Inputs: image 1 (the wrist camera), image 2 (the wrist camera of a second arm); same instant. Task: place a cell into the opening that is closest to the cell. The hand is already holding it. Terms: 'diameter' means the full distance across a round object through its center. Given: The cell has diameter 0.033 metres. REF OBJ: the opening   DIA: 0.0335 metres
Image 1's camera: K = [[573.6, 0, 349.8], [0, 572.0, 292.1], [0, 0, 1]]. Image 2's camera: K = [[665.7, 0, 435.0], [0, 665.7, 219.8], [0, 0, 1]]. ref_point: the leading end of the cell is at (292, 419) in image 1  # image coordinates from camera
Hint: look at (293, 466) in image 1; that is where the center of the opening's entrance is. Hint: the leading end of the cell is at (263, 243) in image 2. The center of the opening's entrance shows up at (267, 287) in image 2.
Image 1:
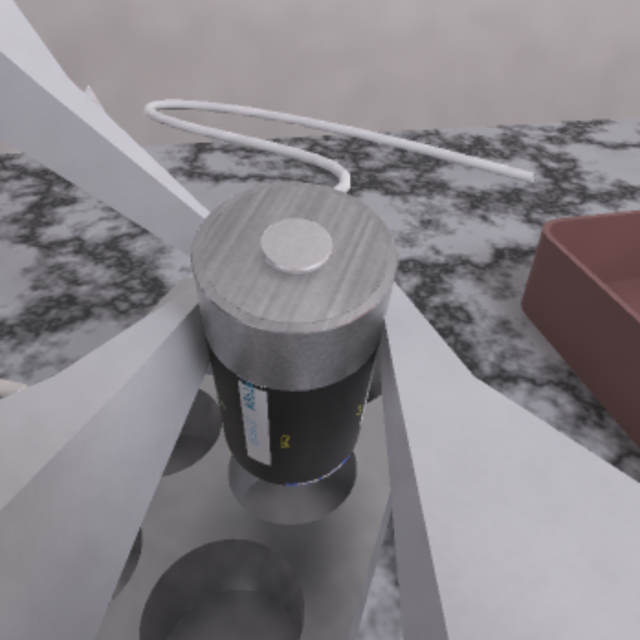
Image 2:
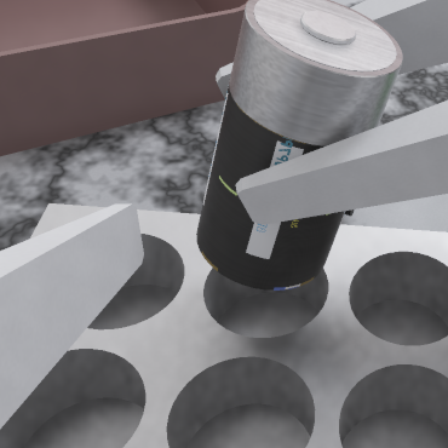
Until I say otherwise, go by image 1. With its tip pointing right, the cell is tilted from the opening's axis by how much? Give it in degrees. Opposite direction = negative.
-0.7
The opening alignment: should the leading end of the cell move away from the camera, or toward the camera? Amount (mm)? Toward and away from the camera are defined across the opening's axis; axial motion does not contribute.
0 mm
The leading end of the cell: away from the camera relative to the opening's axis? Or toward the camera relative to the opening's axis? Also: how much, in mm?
0 mm
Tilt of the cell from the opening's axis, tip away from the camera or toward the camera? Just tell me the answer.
Away
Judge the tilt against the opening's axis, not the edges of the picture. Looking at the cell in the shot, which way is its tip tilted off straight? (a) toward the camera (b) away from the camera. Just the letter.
b
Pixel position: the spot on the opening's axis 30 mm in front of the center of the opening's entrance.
(292, 384)
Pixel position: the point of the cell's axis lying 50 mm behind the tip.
(295, 290)
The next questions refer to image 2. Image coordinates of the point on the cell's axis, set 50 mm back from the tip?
(313, 76)
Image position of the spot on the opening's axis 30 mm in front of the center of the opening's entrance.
(262, 210)
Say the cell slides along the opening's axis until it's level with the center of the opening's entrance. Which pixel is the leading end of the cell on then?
(266, 287)
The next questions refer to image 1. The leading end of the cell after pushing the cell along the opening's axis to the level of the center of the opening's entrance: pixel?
(293, 465)
